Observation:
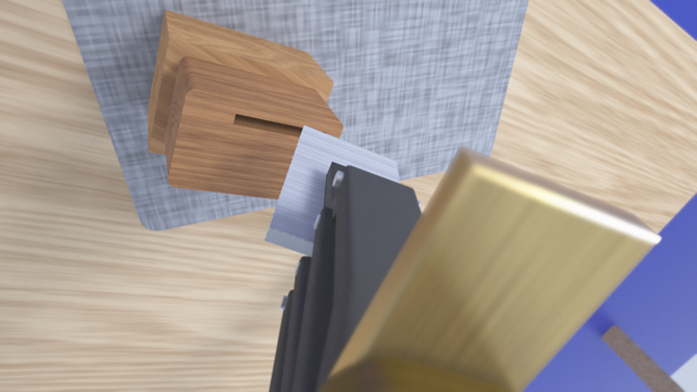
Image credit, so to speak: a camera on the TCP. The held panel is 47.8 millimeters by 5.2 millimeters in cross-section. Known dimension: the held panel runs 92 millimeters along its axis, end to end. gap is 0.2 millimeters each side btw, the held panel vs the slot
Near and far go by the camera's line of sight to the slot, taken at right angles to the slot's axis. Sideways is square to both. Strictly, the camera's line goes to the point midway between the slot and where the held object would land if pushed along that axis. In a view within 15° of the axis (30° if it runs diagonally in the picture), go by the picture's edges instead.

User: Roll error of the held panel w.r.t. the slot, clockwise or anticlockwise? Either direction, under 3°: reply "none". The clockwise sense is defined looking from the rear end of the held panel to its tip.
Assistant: none
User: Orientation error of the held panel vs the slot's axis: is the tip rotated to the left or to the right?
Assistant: right
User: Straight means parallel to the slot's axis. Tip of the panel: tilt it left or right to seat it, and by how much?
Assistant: Left by 15°
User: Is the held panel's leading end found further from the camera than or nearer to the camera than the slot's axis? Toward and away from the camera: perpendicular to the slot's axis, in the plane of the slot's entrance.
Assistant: further
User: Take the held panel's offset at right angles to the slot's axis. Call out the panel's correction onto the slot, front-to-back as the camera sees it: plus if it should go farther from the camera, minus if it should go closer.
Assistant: -15.3 mm
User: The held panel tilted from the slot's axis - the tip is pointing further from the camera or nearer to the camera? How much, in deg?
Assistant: further, 18°
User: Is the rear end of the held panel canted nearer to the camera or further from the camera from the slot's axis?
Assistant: nearer
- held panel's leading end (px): (348, 147)
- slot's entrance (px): (281, 128)
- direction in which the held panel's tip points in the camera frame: [0.03, -0.47, 0.88]
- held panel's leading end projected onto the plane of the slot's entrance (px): (333, 126)
